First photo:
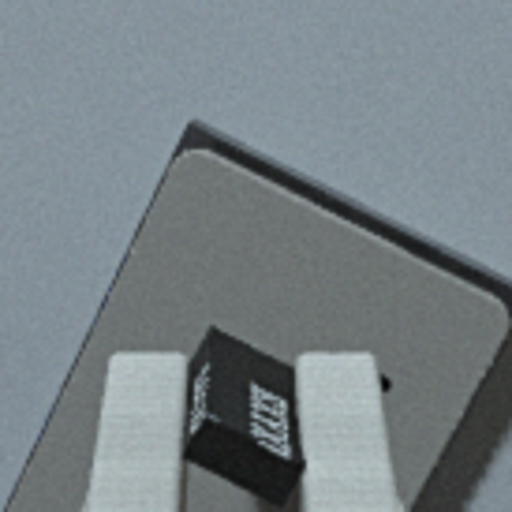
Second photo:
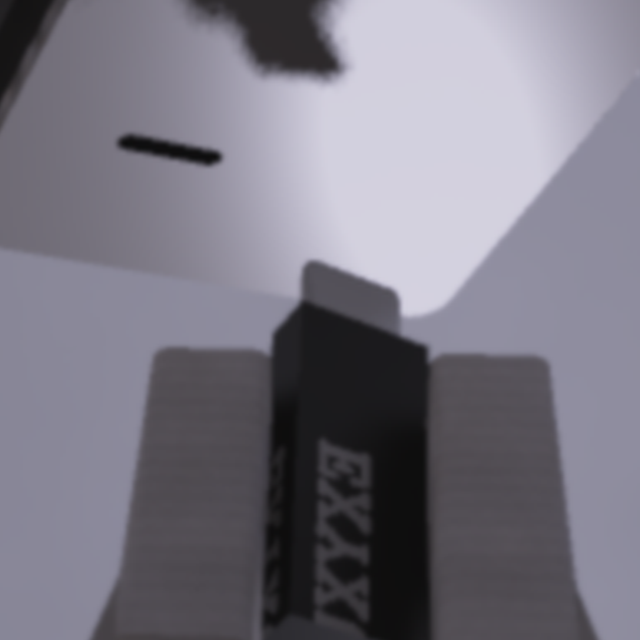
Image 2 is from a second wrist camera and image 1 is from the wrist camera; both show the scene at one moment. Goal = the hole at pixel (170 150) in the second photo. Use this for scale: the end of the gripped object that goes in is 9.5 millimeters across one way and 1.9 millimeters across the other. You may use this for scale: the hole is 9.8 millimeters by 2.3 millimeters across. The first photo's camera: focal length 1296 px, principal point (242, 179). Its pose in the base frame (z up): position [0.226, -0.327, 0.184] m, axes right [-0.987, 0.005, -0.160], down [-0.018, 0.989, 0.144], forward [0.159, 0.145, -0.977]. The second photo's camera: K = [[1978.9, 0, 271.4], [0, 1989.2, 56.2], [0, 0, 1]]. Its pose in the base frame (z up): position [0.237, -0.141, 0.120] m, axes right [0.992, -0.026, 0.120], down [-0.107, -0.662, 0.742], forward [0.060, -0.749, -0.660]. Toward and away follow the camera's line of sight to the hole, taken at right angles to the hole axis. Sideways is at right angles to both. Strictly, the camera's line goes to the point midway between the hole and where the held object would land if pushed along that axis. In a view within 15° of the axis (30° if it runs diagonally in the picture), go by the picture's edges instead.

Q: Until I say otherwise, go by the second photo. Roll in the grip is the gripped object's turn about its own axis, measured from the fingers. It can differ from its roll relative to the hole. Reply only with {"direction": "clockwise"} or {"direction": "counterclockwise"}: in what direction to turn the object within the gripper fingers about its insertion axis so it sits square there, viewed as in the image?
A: {"direction": "counterclockwise"}

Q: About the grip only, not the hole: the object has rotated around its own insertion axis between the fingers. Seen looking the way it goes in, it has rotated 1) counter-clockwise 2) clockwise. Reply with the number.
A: 2

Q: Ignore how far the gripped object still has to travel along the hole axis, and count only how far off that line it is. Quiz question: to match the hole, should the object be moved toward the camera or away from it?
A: Toward it

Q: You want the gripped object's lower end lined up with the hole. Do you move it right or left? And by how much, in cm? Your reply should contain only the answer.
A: left, 1.38 cm

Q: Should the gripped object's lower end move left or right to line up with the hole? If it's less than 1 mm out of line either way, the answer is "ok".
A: left

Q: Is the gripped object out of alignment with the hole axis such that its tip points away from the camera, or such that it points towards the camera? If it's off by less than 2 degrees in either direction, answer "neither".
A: away

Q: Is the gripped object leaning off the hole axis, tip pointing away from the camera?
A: yes

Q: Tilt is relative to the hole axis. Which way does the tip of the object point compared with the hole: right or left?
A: Right

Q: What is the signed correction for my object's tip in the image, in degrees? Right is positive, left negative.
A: -9°

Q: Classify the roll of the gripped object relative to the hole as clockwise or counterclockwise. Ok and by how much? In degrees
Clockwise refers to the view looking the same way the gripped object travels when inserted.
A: clockwise, 3 degrees

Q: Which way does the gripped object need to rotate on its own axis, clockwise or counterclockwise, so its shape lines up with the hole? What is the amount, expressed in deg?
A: counterclockwise, 3 degrees
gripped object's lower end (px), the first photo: (243, 347)
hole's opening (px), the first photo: (358, 371)
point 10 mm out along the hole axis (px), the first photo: (353, 393)
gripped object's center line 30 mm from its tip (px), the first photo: (243, 443)
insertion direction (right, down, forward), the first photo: [0.16, -0.14, 0.98]
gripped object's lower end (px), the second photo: (351, 280)
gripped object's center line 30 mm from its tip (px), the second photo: (346, 594)
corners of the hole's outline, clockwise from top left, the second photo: (123, 131), (226, 152), (216, 168), (113, 148)
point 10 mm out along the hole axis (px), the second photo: (180, 243)
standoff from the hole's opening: 1.15 cm
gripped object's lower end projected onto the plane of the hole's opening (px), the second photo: (332, 175)
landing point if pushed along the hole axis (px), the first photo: (256, 324)

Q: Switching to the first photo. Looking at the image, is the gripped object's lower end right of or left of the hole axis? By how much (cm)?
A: left, 1.54 cm
